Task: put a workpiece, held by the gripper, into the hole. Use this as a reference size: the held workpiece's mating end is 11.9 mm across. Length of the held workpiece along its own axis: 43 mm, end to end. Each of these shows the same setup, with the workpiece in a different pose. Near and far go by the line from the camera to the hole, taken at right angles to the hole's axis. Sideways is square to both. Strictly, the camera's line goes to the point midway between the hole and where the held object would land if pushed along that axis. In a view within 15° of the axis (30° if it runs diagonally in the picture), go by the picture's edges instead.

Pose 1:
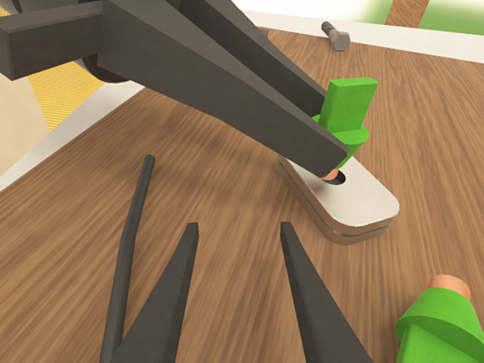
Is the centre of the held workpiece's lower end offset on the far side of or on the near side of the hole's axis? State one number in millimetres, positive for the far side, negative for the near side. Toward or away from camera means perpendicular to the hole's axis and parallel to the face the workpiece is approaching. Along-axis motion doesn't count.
-5

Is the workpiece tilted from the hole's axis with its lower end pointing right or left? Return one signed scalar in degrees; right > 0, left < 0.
0

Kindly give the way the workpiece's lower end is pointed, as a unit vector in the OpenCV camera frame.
[-0.08, 0.76, 0.65]

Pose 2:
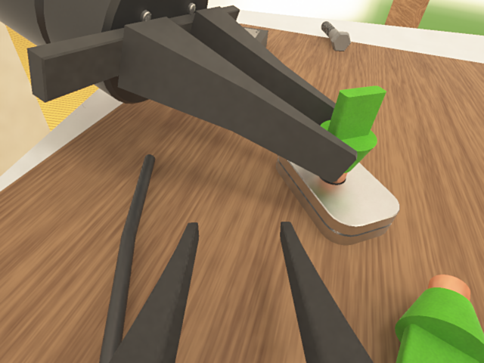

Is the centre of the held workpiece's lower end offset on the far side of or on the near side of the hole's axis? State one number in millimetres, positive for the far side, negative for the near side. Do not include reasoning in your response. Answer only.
0

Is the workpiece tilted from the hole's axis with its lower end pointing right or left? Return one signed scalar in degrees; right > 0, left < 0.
0

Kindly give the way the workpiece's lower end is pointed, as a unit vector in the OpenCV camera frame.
[-0.06, 0.74, 0.67]

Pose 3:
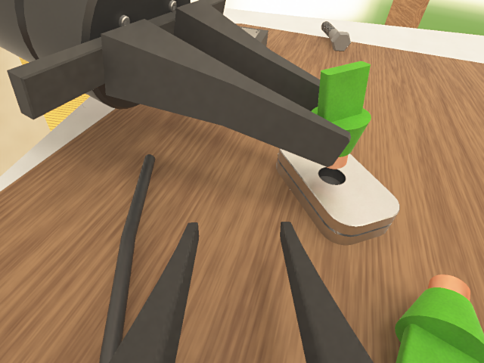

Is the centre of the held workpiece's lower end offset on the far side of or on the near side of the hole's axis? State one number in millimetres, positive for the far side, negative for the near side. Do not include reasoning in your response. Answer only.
0

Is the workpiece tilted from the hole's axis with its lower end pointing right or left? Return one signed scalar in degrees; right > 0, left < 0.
+10

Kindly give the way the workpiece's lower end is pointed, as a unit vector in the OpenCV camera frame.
[0.09, 0.78, 0.62]

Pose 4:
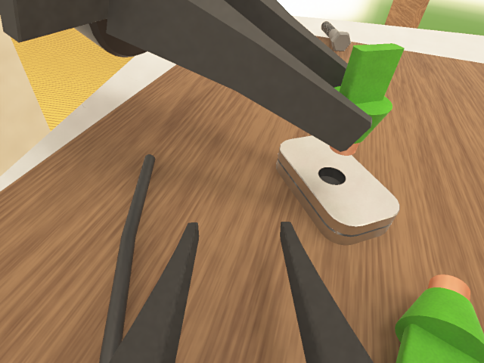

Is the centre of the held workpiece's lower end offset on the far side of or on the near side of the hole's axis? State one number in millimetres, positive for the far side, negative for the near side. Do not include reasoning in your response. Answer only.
0

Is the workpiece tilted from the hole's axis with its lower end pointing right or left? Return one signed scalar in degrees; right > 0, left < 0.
0

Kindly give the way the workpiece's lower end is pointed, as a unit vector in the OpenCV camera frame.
[-0.07, 0.74, 0.67]

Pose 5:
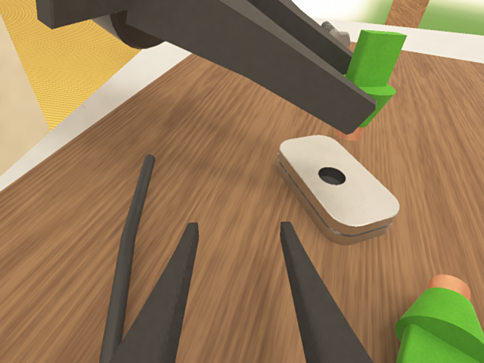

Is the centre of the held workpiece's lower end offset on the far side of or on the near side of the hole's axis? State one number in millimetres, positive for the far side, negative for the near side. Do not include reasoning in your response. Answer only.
+9

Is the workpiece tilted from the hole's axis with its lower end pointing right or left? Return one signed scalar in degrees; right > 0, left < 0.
0

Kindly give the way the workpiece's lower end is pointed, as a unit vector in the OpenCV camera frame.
[-0.12, 0.80, 0.59]
